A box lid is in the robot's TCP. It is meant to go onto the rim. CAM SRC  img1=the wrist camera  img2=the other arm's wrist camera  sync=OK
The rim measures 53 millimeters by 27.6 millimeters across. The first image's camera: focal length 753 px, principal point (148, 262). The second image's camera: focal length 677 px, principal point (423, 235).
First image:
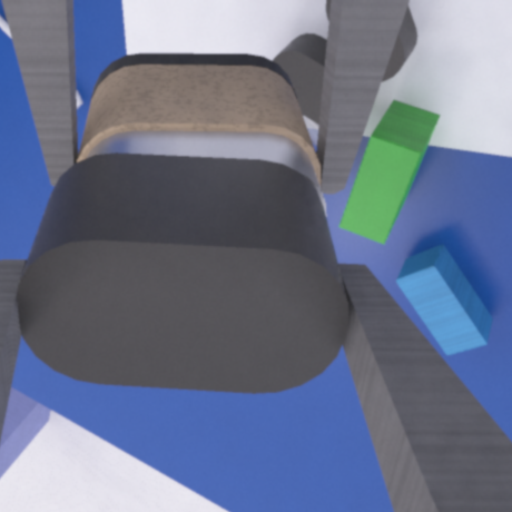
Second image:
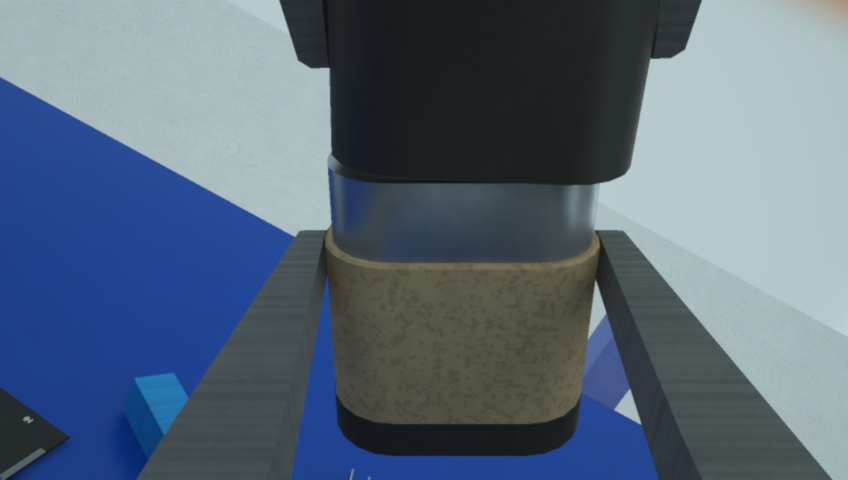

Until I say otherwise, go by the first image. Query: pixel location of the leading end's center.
(184, 224)
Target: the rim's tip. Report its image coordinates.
(199, 223)
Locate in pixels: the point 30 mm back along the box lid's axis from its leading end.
(180, 312)
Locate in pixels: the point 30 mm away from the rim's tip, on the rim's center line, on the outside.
(203, 311)
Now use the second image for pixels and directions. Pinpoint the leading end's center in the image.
(479, 152)
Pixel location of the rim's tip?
(463, 157)
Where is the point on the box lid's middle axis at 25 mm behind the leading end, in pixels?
(489, 18)
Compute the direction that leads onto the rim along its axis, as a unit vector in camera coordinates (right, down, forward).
[0.00, 0.90, 0.44]
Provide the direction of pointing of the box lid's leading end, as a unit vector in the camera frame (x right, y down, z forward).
[-0.04, 0.90, 0.44]
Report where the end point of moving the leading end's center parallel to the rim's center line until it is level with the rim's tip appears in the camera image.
(478, 158)
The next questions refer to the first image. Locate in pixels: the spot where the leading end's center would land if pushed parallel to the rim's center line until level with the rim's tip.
(184, 221)
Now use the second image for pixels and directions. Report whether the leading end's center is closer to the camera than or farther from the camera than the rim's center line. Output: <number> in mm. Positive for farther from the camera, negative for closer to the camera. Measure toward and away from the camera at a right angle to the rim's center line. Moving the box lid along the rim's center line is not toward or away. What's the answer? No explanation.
-0.3
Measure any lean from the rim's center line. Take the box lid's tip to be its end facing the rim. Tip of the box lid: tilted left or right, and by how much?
Left by 2°
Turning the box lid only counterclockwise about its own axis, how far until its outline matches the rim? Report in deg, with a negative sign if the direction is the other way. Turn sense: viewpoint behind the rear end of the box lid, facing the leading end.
1
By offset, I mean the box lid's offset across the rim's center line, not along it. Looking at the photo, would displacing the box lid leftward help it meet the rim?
Yes
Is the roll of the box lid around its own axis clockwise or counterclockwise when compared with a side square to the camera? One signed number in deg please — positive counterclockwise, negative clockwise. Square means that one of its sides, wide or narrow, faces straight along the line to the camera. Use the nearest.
5
